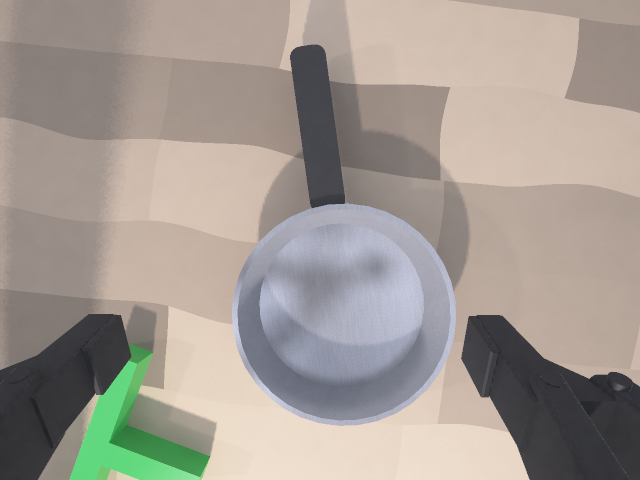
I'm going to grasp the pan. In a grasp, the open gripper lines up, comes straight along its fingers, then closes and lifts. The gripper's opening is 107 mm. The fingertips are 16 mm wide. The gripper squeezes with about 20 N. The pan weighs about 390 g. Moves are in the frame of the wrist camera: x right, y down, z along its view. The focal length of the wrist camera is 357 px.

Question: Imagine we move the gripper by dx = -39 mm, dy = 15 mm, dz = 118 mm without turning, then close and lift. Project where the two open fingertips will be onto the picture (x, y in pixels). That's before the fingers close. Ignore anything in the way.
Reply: (164, 309) and (329, 310)

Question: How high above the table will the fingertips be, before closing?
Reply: 23 mm

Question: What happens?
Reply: It swings in the fingers, since they grip too far from its center of mass.
